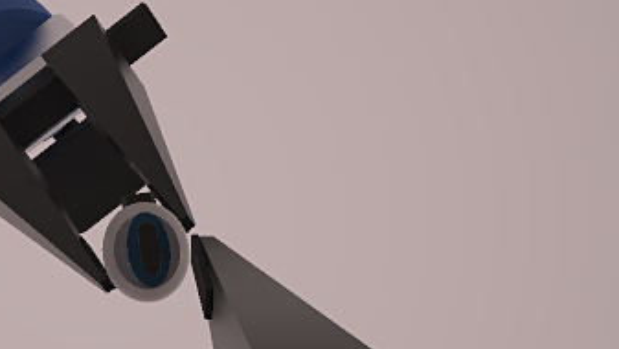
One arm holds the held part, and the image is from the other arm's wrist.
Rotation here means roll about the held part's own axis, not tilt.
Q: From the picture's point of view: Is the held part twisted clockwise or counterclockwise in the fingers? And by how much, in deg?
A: 29.7 degrees clockwise
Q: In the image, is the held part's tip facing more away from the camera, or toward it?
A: toward
